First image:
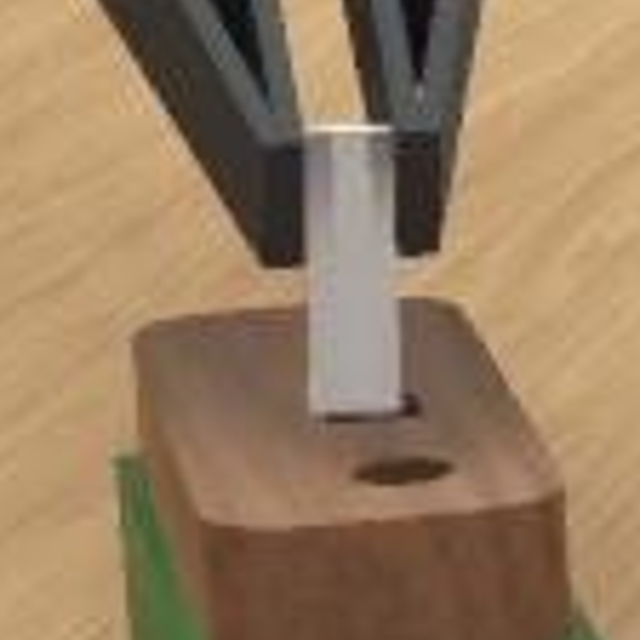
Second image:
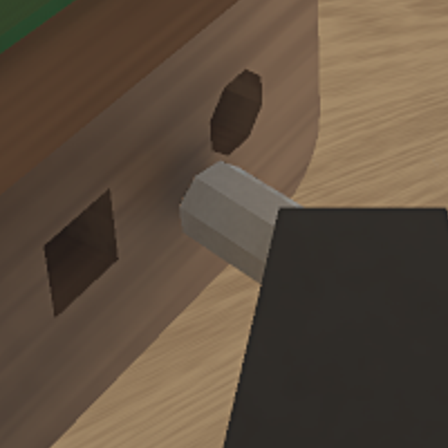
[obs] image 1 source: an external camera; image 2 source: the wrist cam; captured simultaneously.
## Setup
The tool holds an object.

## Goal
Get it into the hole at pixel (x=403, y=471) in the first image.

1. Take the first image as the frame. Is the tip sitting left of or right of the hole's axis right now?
Left
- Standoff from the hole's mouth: 3 mm
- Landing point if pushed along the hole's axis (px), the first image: x=358, y=448
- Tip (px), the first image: x=356, y=413
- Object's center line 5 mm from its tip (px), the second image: x=240, y=218
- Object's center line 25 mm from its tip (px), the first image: x=346, y=144
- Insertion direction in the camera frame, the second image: [-0.85, -0.28, 0.45]
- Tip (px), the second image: x=208, y=197
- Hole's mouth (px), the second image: x=236, y=112
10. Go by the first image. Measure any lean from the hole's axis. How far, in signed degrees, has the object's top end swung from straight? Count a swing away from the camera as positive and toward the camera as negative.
+12°
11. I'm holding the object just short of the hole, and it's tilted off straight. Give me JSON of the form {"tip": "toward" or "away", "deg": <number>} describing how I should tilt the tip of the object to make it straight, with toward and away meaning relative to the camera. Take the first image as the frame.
{"tip": "away", "deg": 12}
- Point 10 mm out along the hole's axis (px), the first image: x=396, y=366
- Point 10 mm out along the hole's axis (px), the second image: x=313, y=143
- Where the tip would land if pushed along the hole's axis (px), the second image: x=181, y=186
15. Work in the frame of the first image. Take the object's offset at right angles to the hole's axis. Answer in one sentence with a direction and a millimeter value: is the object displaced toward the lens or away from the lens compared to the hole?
It is displaced 10 mm away from the lens.
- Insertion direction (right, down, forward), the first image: [0.06, 0.94, 0.32]
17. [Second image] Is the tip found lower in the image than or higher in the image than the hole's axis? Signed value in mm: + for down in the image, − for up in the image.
9
